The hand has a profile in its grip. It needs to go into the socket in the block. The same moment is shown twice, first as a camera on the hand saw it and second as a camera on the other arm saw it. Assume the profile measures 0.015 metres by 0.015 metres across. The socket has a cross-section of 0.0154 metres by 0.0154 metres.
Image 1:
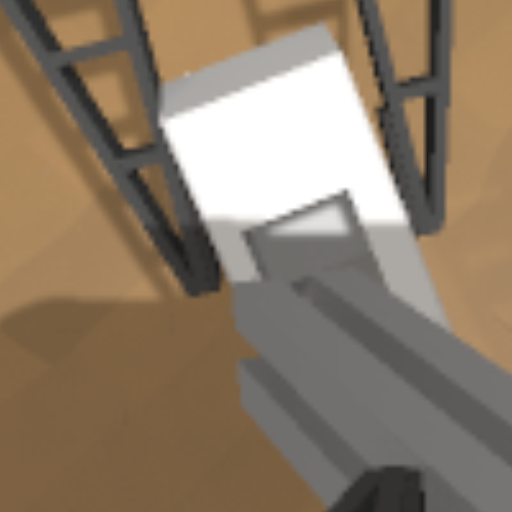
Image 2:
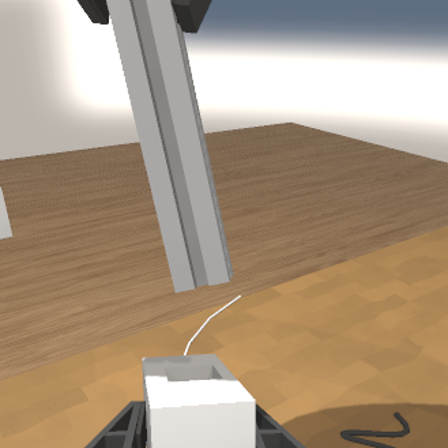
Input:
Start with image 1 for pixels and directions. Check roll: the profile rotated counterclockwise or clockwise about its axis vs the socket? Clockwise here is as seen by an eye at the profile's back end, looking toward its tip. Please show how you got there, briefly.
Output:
Across its tip, its midline runs from (236, 344) to (357, 326)
Matched to the socket, that would run from (240, 362) to (353, 308)
So it's rolled about 19° clockwise
So: clockwise

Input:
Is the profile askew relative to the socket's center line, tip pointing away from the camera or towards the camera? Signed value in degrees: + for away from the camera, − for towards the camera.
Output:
1

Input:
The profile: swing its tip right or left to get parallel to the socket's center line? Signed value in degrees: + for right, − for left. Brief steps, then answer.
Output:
Tip at (297, 335)
50 mm back along its center line: (436, 460)
If it were straight, that would be at (336, 507)
The difference has a component of 108.5 px right
At about 10.88 px/mm, that's 108.5 / 10.88 = 10.0 mm
Its back end leans asin(10.0 / 50) = 12° that way, so its tip points left
So: 12

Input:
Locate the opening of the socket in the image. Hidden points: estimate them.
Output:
(315, 261)

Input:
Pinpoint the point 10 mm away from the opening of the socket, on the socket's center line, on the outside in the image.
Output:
(321, 282)

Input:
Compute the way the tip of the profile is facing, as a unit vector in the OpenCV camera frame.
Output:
[-0.39, -0.16, 0.91]

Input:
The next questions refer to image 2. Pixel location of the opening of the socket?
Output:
(191, 372)

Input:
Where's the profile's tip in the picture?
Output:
(205, 283)

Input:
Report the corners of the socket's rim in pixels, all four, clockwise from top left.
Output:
(163, 367), (212, 364), (223, 378), (168, 382)

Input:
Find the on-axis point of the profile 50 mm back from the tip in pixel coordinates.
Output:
(164, 98)

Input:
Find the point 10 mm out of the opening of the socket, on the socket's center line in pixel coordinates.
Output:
(191, 339)

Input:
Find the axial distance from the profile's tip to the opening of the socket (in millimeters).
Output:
26.1 mm

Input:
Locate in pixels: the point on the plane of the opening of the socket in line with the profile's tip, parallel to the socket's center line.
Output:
(207, 371)

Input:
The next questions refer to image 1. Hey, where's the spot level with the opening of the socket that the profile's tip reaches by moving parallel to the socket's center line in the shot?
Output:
(283, 274)
